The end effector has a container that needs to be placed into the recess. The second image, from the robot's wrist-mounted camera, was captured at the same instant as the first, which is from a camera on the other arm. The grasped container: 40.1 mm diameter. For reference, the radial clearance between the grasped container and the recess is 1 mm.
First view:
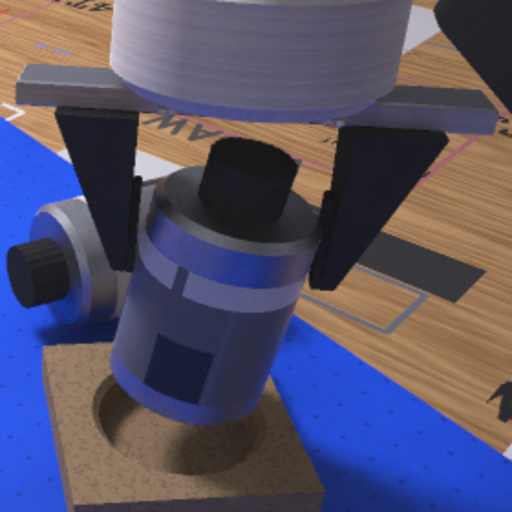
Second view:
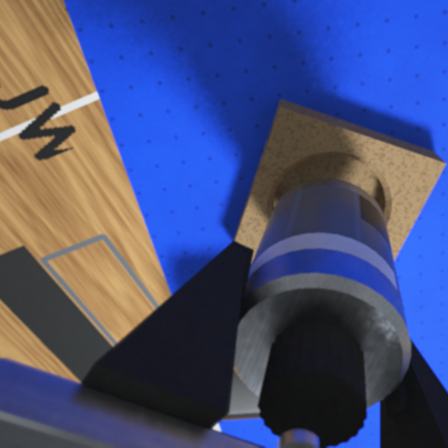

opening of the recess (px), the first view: [178, 412]
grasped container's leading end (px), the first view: [182, 378]
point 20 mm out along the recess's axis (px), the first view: [185, 354]
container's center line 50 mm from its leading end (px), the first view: [234, 219]
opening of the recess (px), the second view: [329, 210]
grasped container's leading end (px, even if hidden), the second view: [327, 229]
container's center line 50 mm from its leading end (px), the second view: [318, 341]
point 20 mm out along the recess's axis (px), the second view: [336, 241]
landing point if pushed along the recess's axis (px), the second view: [325, 215]
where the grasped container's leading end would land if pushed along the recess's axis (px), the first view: [178, 406]

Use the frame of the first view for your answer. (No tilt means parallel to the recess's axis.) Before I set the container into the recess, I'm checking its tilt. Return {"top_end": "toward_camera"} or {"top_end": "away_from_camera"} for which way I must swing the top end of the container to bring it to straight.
{"top_end": "toward_camera"}

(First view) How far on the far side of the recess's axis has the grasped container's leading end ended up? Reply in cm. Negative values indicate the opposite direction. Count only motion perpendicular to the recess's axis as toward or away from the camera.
+0.28

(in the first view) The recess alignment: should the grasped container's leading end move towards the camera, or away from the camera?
towards

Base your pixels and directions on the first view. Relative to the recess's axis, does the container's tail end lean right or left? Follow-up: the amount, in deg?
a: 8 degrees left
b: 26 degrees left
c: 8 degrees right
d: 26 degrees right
c

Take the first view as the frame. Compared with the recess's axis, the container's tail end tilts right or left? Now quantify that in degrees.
right, 8 degrees

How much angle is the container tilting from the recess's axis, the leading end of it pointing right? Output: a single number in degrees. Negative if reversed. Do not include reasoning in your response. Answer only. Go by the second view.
+7
